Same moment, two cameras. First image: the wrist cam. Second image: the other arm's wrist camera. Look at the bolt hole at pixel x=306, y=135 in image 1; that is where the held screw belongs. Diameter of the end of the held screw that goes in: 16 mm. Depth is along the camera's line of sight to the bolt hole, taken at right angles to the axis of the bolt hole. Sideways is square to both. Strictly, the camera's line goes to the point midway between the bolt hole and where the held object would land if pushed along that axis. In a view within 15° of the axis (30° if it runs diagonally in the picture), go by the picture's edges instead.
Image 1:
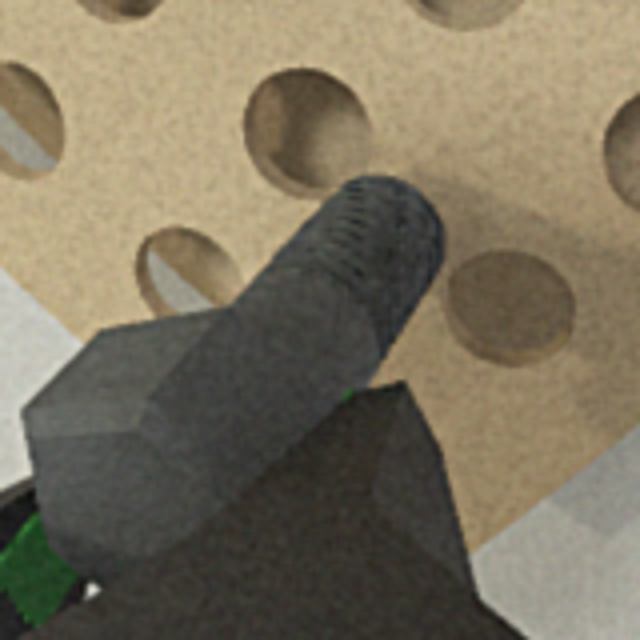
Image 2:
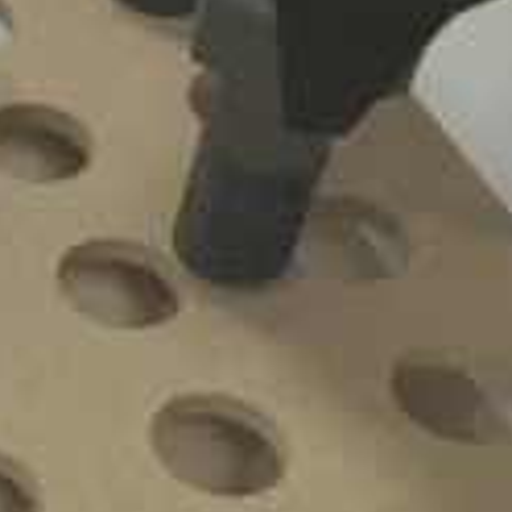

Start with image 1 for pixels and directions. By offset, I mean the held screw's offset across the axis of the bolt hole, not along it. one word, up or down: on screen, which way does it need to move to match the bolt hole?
up

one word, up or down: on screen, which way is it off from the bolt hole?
down
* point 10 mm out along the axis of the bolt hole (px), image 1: (277, 165)

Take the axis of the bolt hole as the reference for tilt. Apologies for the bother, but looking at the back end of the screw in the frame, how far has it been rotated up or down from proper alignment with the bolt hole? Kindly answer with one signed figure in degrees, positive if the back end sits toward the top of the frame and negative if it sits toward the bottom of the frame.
-1.8°
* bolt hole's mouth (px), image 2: (121, 282)

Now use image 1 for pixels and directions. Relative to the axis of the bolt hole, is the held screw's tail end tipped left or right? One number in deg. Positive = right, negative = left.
-6.2

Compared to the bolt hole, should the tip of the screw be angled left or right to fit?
Left.
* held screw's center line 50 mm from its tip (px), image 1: (176, 518)
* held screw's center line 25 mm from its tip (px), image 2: (272, 120)
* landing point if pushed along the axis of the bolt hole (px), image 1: (393, 219)
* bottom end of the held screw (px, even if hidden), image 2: (230, 246)
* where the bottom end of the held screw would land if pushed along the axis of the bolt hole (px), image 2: (223, 265)

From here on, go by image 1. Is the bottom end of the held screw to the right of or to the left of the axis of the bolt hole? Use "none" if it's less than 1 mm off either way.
right

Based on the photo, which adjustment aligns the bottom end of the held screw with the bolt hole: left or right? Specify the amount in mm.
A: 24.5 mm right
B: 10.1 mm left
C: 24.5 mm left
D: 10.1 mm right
B
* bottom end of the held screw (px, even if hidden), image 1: (386, 231)
